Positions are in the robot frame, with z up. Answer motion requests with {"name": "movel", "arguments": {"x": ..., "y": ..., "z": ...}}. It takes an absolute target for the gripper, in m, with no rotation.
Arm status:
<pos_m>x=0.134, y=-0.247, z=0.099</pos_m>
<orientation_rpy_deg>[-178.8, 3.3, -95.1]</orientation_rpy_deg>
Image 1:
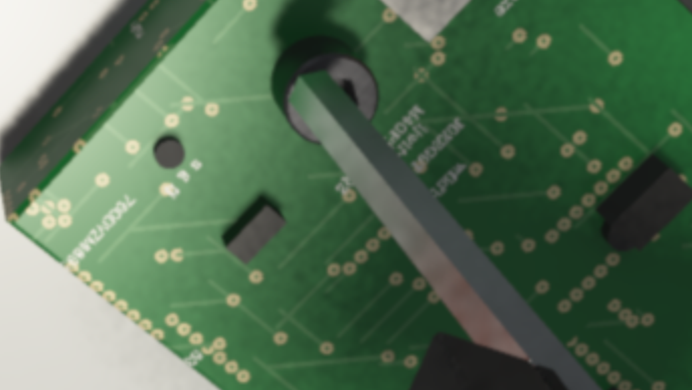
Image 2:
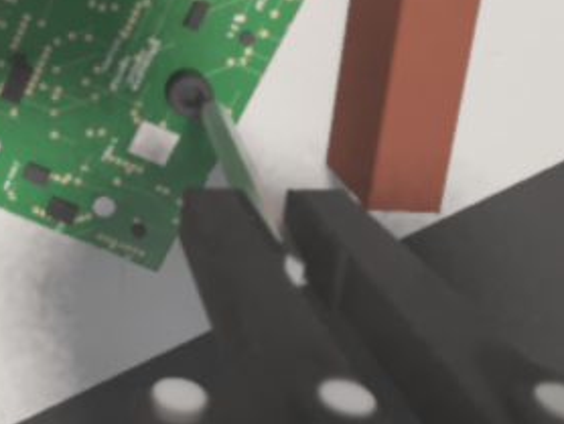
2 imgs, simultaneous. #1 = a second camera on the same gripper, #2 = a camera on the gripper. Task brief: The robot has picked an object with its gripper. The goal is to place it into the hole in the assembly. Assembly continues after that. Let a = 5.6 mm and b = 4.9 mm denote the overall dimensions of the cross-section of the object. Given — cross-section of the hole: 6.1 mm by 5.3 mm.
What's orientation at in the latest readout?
[-178.8, 3.3, -95.1]
